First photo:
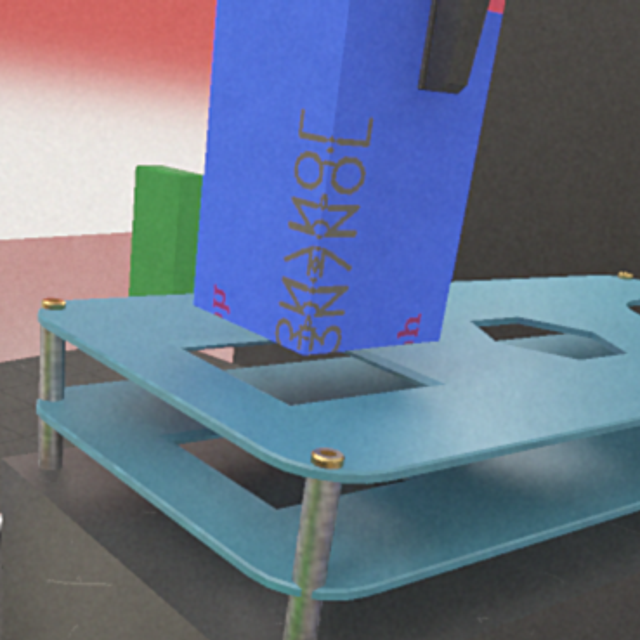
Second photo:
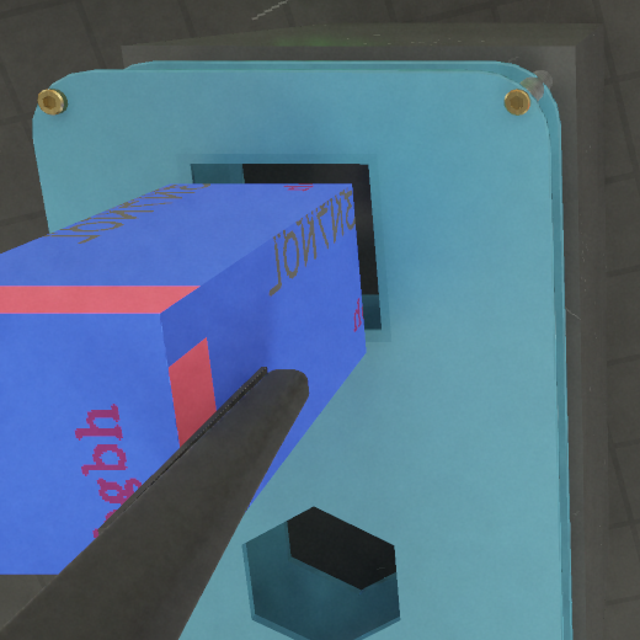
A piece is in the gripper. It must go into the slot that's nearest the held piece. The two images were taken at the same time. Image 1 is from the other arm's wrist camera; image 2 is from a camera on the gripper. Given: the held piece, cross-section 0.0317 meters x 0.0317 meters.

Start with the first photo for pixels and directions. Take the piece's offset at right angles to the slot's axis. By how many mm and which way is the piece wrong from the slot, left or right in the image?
1.0 mm right

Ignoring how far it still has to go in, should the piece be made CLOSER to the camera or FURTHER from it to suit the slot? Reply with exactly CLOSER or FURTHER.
CLOSER
